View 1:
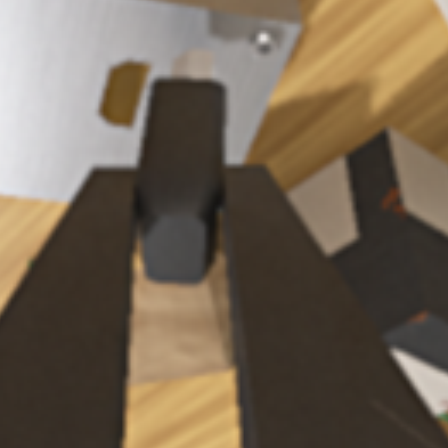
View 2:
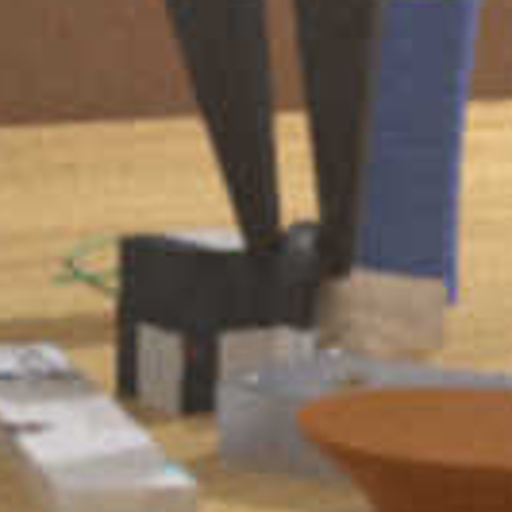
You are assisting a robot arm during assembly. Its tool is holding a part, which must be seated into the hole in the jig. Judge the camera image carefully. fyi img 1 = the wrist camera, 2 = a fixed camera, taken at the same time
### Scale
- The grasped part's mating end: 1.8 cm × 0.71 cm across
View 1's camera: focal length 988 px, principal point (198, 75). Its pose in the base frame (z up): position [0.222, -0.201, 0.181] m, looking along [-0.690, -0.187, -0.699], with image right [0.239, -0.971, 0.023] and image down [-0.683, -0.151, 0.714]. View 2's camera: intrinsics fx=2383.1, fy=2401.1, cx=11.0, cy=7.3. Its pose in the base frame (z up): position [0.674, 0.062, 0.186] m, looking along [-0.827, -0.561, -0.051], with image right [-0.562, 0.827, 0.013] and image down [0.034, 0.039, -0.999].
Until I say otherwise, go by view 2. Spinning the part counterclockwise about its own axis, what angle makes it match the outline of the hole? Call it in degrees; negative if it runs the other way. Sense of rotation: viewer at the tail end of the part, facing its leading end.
-13.5
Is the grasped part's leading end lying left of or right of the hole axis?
Left
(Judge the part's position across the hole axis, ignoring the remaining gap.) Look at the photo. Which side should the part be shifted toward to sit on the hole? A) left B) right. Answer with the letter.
B
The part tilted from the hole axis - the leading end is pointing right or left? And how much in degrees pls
Left, 5.5°
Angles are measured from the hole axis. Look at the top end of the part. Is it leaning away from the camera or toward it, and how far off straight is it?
Toward the camera, 2.8 degrees
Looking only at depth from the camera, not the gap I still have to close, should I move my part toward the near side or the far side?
Toward the far side.
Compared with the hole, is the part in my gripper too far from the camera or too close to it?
It's too close to the camera.
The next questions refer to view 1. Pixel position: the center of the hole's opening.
(122, 94)
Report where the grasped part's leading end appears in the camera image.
(193, 86)
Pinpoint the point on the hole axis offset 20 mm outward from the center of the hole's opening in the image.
(119, 176)
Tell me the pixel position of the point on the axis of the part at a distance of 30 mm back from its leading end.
(177, 222)
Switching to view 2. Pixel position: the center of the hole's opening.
(350, 382)
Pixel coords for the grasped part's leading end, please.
(294, 355)
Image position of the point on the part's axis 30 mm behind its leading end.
(307, 246)
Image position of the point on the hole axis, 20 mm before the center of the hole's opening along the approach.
(352, 309)
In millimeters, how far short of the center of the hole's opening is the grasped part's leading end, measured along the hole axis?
8.3 mm
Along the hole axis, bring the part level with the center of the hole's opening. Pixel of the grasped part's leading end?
(294, 386)
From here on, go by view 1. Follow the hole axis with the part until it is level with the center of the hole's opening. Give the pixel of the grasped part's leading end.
(192, 53)
